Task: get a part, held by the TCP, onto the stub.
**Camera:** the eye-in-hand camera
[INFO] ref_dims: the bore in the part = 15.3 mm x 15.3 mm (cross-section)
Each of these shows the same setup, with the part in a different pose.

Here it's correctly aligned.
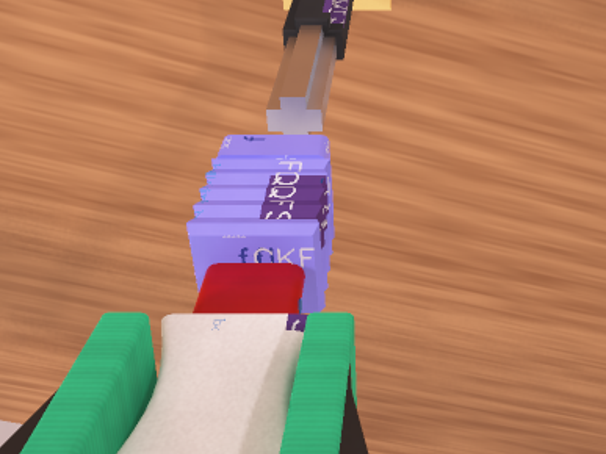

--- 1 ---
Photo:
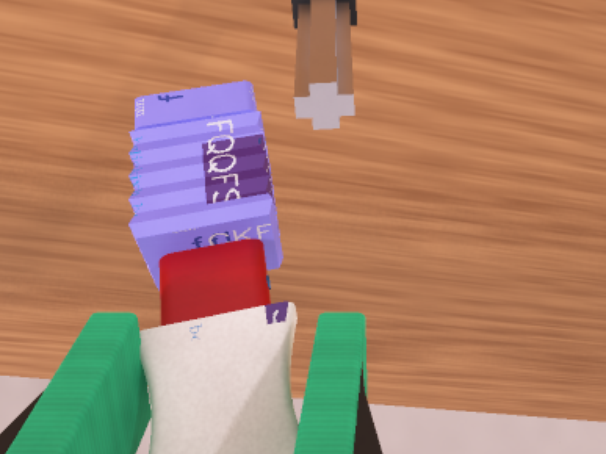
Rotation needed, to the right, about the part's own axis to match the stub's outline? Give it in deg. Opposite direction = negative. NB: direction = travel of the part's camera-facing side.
0
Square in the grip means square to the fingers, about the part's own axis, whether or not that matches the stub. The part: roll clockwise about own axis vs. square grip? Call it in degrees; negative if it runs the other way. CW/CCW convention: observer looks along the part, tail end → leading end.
2
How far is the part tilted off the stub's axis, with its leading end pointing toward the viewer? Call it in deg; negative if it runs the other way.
10
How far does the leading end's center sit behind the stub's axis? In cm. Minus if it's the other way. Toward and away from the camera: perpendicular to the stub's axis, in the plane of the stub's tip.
-0.46
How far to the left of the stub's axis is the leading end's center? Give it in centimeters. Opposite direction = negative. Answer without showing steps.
2.68
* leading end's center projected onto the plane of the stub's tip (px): (210, 81)
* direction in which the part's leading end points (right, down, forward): [-0.23, -0.73, 0.65]

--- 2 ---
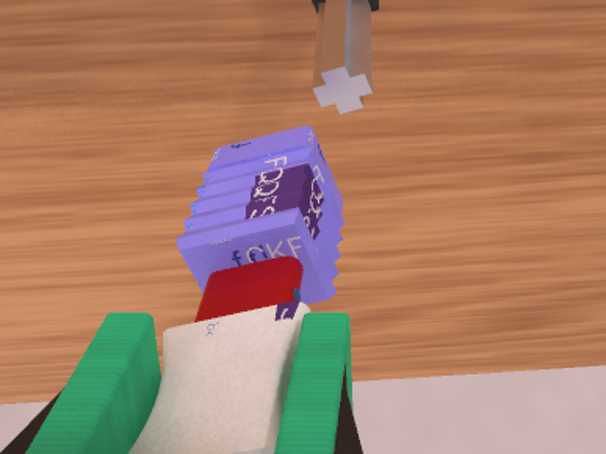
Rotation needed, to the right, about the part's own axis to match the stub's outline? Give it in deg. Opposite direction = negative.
-1
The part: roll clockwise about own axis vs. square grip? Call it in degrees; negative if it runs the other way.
-16
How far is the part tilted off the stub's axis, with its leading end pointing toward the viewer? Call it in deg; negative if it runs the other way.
-7
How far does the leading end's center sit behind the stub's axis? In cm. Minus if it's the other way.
0.53
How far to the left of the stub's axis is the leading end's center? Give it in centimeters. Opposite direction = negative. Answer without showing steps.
1.34
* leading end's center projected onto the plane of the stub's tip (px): (289, 103)
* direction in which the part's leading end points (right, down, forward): [0.00, -0.48, 0.88]

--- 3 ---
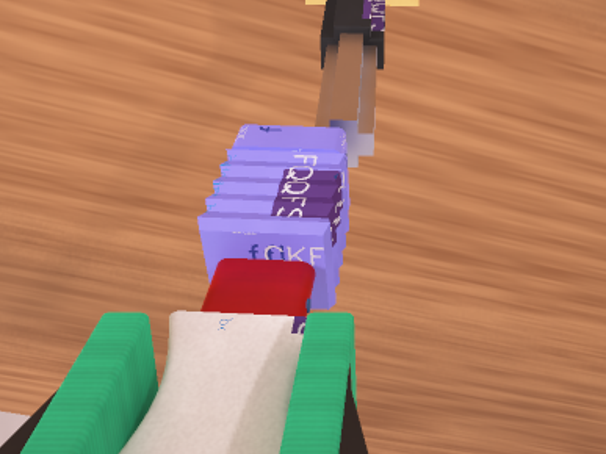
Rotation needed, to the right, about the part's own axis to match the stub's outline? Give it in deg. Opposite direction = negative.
1
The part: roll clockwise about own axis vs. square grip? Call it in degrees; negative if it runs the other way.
0
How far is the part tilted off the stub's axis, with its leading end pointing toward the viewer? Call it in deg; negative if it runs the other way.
1
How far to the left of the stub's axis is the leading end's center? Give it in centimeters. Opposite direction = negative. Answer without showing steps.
1.02
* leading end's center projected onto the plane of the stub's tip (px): (300, 142)
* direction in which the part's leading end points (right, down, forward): [0.06, -0.53, 0.85]

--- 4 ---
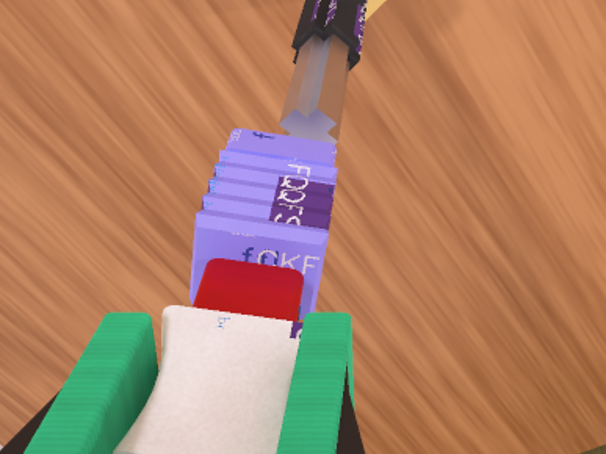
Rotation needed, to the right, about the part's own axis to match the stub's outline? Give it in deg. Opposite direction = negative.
33
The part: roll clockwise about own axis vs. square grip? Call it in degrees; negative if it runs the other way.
11
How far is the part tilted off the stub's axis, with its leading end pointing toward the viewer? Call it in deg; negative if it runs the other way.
0
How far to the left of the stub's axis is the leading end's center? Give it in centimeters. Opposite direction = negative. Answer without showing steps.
0.45
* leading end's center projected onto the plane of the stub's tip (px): (290, 131)
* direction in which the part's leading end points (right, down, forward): [0.00, -0.48, 0.88]

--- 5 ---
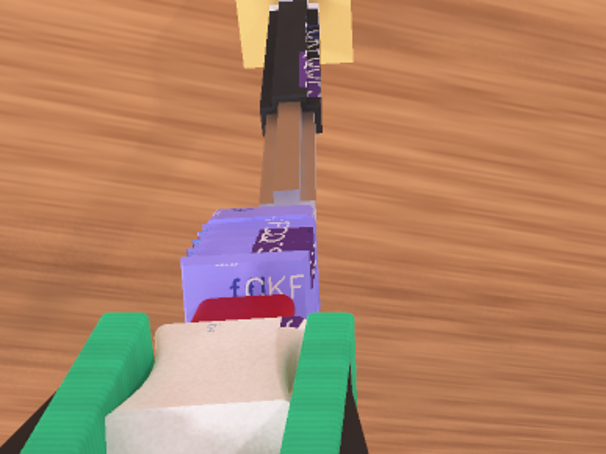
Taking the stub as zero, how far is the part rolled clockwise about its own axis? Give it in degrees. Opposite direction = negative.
0
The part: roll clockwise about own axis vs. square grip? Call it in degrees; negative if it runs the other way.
-2
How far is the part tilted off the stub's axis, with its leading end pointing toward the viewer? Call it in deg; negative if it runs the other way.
-22
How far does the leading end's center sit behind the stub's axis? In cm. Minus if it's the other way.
0.06
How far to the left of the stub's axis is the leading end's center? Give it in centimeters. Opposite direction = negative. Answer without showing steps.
0.48
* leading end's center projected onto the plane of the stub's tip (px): (269, 214)
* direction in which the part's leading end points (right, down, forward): [-0.06, -0.12, 0.99]
